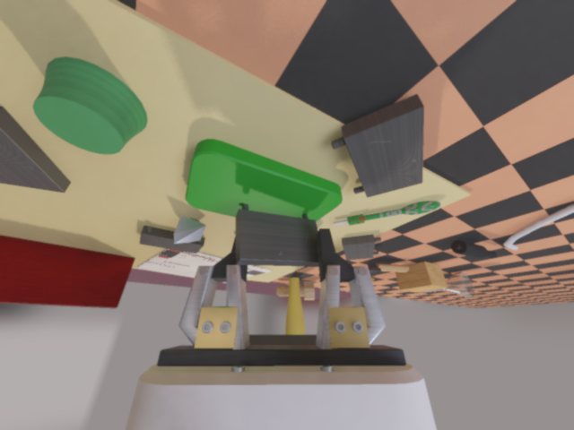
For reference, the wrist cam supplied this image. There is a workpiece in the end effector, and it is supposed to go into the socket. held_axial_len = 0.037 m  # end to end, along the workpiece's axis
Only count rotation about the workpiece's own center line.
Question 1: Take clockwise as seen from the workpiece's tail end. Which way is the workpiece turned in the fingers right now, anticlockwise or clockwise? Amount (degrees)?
clockwise, 25.5 degrees

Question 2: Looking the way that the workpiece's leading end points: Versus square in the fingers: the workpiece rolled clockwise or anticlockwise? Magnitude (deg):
clockwise, 25.5 degrees

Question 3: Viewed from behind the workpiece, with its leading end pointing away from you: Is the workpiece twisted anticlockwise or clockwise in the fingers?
clockwise
